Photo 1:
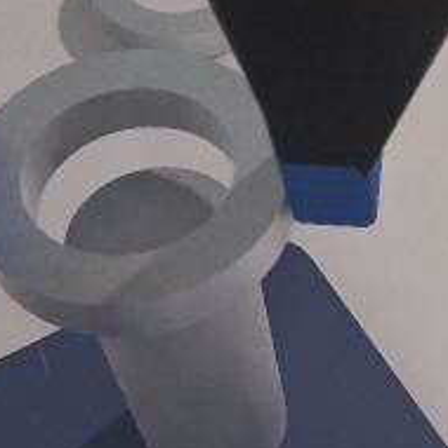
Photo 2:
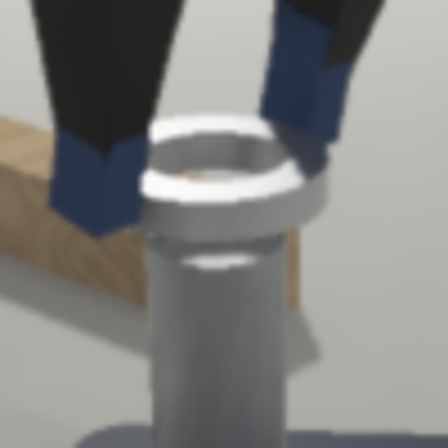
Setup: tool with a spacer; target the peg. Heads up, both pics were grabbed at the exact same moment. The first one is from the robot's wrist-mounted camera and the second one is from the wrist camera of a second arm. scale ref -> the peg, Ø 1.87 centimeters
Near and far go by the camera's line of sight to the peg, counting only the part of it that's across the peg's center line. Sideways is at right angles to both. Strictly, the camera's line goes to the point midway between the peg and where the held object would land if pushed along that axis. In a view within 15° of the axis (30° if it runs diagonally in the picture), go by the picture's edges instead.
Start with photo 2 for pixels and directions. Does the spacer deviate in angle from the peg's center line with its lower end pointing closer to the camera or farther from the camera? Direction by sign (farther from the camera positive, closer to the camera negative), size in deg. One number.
0
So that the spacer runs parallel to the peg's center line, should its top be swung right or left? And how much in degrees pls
0 degrees
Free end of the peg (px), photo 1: (156, 238)
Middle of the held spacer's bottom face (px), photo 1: (141, 205)
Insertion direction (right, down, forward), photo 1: [-0.02, 0.53, 0.85]
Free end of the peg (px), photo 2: (215, 237)
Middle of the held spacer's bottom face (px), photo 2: (213, 198)
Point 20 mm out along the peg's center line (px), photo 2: (213, 94)
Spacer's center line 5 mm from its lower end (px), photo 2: (213, 162)
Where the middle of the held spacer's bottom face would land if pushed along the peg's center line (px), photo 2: (214, 238)
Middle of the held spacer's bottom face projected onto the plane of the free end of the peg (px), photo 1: (152, 239)
